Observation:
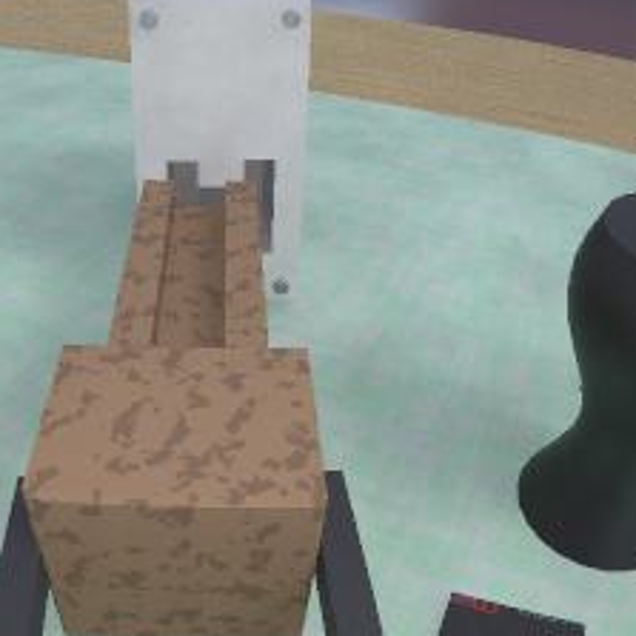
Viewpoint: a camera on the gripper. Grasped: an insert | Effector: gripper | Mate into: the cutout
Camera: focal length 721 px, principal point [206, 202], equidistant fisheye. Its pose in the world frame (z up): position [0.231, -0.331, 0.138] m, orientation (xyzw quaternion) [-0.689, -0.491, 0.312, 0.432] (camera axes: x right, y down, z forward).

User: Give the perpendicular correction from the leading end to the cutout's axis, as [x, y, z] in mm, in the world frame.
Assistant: [2.0, 6.1, 0.8]
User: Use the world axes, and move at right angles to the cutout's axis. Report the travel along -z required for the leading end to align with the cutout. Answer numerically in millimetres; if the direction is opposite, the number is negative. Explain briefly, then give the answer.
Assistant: Move right ≈ 6.4 mm, along [0.32, 0.95, 0.02]
Move to the far side ≈ -0.6 mm, along [0.01, 0.02, -1.00]
z: 6.4 × 0.02 + -0.6 × -1.0 = 0.7 mm
=> -0.7
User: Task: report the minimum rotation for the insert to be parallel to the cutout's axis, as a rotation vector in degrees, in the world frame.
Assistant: [0, -1, 2]
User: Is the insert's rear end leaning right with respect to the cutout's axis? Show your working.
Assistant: Leading end at [200, 227]
50 mm back along its center line: [193, 328]
If it were straight, that would be at [200, 323]
The difference has a component of 6.8 px left
At about 4.19 px/mm, that's 6.8 / 4.19 = 1.6 mm
Its rear end leans asin(1.6 / 50) = 2° that way, so its leading end points right
=> No
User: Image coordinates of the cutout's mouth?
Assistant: [221, 209]
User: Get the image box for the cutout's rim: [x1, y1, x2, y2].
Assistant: [167, 160, 275, 255]
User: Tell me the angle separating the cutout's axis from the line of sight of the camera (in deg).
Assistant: 26
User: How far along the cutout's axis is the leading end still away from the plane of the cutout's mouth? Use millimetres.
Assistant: 10.6 mm
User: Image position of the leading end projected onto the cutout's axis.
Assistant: [221, 224]
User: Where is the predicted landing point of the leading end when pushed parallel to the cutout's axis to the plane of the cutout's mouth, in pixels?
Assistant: [200, 211]
